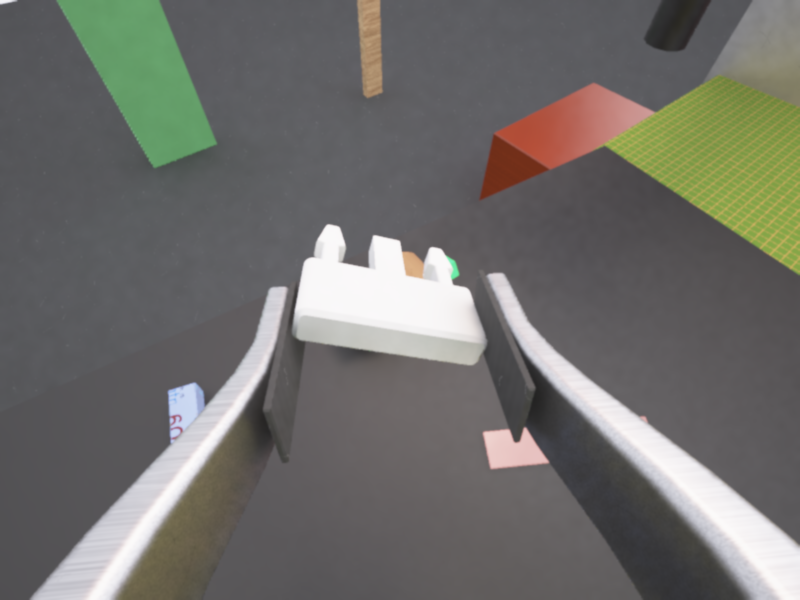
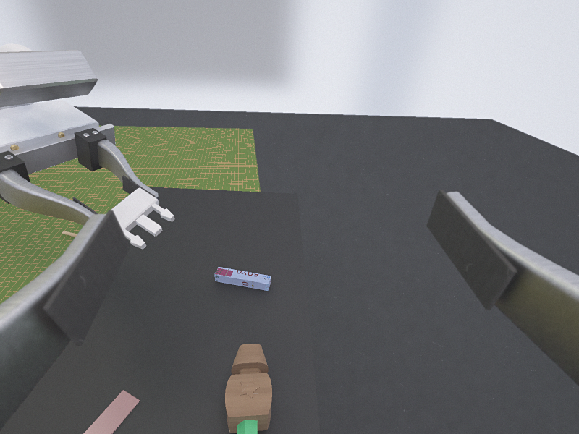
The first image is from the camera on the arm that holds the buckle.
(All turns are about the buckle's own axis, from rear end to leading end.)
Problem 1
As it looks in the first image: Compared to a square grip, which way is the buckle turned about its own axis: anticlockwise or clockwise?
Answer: clockwise

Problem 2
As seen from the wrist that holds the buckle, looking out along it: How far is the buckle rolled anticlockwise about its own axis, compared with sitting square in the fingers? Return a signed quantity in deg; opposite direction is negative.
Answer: -17

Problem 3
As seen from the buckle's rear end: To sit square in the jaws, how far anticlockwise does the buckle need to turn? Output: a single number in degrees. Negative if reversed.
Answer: 17

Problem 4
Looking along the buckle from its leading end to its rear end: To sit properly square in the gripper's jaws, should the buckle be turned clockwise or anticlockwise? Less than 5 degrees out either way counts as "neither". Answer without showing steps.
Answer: clockwise

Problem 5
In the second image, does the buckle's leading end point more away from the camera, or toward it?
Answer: toward
